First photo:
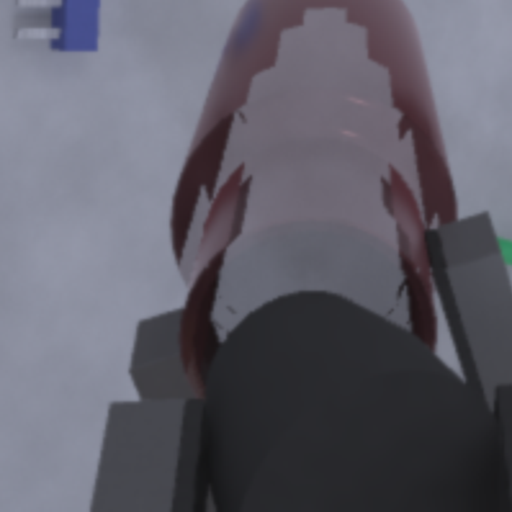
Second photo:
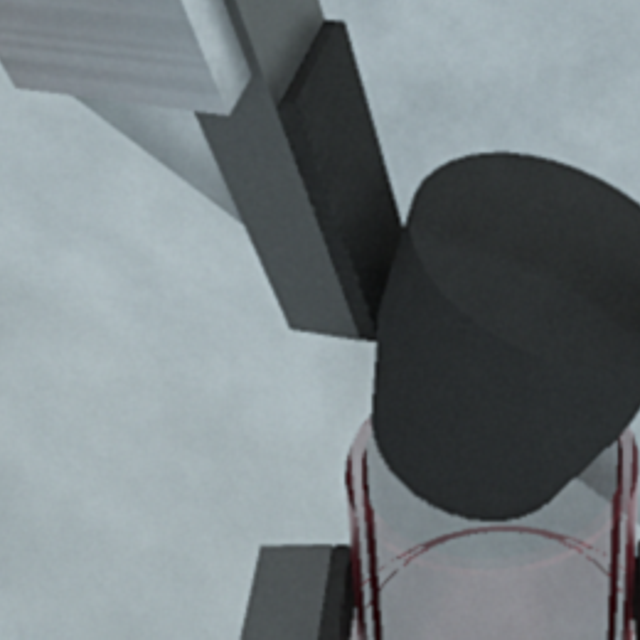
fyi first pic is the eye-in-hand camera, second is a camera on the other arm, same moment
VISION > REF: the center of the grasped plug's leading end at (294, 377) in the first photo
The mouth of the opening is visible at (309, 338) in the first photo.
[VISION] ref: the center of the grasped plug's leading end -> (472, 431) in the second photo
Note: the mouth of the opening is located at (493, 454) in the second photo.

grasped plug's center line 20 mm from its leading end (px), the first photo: (359, 480)
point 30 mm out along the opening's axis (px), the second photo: (489, 203)
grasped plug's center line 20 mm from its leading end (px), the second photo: (540, 287)
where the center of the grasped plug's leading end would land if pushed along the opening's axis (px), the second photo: (473, 466)
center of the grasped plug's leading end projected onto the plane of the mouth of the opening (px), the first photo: (296, 355)
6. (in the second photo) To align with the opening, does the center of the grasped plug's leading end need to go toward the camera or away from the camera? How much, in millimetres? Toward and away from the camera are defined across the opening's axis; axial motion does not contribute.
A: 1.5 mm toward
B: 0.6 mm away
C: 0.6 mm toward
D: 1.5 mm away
D
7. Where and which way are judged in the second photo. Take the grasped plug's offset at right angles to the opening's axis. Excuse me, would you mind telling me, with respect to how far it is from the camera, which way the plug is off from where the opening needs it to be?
Too near the camera
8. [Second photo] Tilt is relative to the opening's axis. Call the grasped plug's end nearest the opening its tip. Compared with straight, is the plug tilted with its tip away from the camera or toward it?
It's tilted with its tip away from the camera.
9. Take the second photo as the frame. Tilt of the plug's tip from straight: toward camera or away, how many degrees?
Away, 7°
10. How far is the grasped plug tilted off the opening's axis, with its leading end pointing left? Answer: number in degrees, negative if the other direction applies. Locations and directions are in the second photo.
20
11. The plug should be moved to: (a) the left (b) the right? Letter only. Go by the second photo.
b
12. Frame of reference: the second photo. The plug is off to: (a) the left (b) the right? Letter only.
a
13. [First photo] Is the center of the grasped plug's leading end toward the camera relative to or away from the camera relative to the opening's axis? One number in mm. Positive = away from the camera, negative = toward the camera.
2.2
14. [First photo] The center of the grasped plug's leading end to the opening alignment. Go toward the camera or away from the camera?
toward
